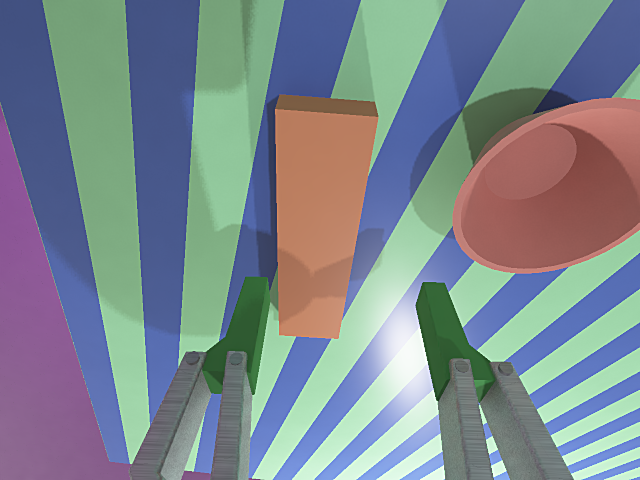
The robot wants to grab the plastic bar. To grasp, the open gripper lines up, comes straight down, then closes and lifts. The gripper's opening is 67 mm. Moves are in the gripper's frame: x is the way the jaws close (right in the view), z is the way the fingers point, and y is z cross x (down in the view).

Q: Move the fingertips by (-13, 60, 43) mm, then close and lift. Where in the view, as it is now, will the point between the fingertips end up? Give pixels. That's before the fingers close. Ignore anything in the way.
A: (316, 299)

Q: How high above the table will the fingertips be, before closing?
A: 12 mm

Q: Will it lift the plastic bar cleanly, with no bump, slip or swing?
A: Yes.
